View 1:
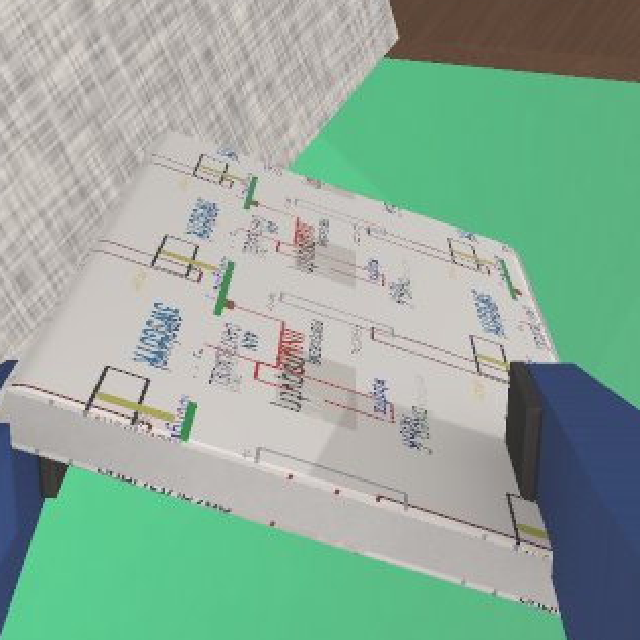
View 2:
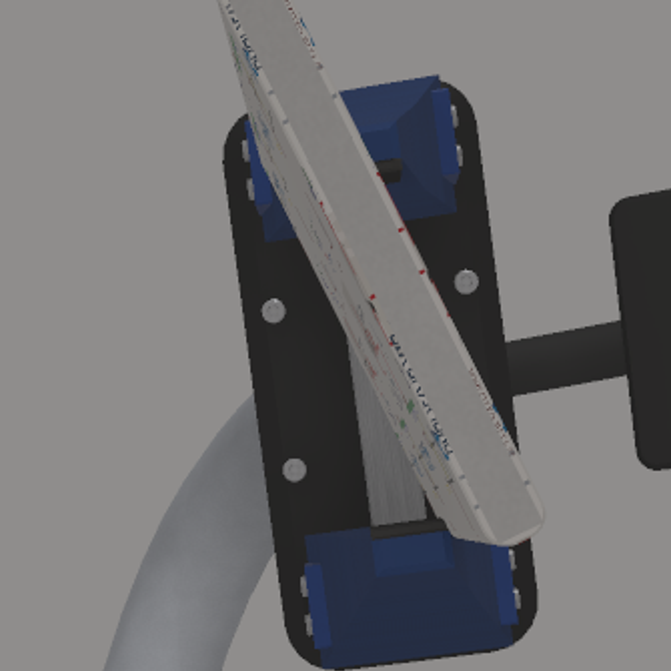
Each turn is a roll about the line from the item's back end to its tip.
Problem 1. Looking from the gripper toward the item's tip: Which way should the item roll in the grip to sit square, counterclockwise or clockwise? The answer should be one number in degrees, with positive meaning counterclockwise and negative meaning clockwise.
18
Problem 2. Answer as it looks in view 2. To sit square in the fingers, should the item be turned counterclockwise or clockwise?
Clockwise
